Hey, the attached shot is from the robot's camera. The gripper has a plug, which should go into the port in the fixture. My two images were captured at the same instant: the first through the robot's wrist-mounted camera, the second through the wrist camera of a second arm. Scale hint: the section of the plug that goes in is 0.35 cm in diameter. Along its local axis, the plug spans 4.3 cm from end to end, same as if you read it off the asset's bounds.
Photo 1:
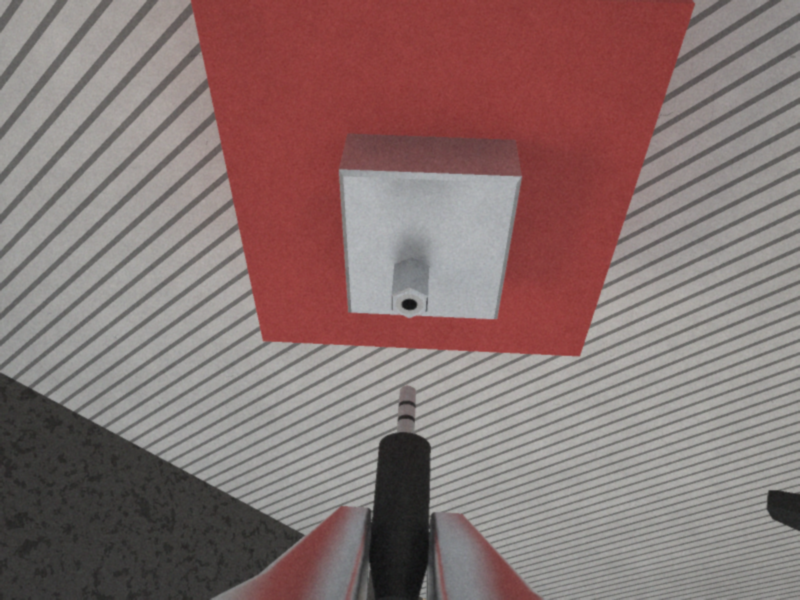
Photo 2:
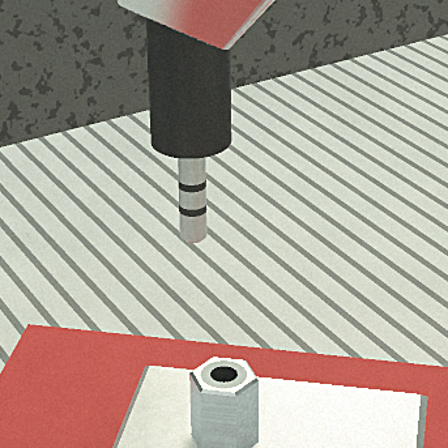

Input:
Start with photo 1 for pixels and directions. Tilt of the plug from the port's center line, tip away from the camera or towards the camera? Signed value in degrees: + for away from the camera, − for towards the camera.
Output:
0

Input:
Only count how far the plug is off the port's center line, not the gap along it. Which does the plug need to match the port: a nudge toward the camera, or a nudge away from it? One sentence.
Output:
It needs a nudge toward the camera.

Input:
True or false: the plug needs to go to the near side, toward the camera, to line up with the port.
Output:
True
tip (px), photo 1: (408, 389)
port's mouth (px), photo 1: (409, 304)
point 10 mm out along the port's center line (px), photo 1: (407, 336)
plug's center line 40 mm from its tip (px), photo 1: (397, 586)
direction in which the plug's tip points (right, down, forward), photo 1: [0.05, -0.69, 0.72]
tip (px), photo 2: (193, 238)
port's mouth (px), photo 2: (223, 374)
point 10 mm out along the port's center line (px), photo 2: (223, 313)
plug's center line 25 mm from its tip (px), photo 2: (189, 57)
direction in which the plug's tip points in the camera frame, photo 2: [0.05, 0.86, 0.51]
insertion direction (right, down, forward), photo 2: [0.05, 0.86, 0.51]
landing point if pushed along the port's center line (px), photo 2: (197, 374)
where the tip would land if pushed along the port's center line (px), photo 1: (412, 315)

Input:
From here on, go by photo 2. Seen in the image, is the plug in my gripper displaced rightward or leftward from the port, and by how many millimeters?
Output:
Leftward, 4 mm
